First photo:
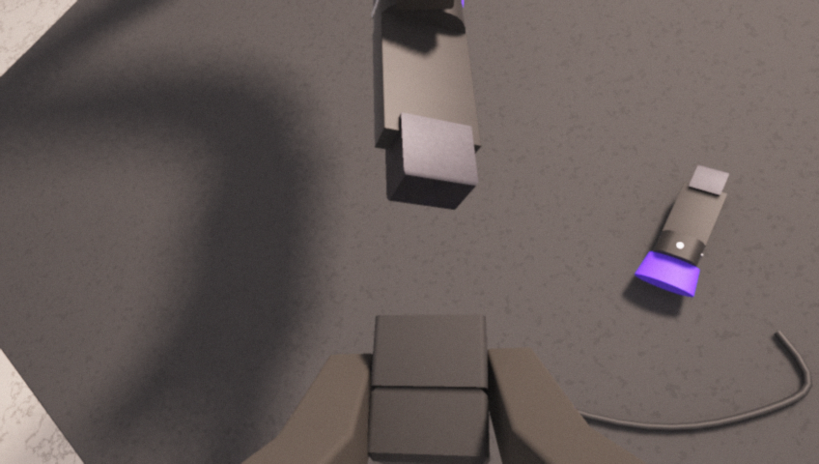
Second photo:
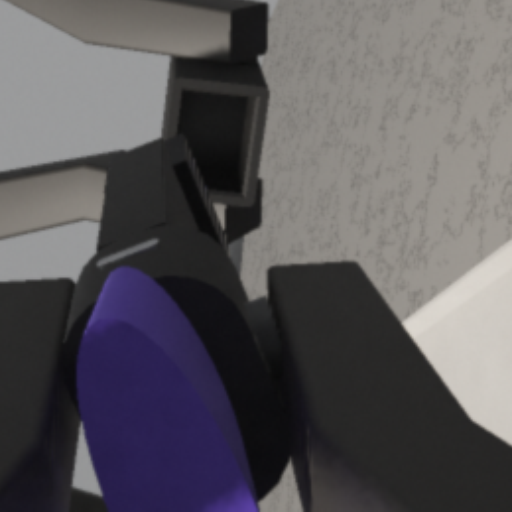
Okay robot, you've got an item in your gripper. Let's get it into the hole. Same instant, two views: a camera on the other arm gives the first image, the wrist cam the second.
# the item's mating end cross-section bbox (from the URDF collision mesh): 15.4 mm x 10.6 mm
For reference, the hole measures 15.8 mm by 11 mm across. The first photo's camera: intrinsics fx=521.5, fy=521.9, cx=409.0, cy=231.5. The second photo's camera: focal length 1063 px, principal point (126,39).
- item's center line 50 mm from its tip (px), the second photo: (175,370)

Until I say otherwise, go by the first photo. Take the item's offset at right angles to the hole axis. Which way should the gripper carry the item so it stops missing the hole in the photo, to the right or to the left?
It should carry it to the right.

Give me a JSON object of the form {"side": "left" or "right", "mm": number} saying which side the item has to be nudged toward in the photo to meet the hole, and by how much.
{"side": "right", "mm": 1}
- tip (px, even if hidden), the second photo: (167,198)
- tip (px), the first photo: (431,193)

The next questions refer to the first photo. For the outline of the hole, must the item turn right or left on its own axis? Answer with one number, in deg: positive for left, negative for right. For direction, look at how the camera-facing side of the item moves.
+29
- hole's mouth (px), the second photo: (214,143)
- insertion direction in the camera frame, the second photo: [0.03, -0.23, 0.97]
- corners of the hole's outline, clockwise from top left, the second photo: (185,91), (256,98), (242,194), (173,186)

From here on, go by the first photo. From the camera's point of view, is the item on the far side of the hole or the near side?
The near side

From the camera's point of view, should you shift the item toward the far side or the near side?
The far side
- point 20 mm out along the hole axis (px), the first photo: (435,232)
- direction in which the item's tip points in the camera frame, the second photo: [0.03, -0.15, 0.99]

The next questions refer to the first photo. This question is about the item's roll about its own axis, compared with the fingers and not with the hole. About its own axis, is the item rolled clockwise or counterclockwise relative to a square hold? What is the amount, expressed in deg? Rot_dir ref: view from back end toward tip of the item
counterclockwise, 18°
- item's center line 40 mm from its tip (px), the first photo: (420,45)
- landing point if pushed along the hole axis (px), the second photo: (166,137)

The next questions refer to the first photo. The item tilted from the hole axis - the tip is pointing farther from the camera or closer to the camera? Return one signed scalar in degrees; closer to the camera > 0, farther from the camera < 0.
0
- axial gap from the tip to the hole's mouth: 25 mm
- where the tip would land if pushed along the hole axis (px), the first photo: (428,314)
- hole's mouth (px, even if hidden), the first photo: (433,326)
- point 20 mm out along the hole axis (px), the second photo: (221,191)
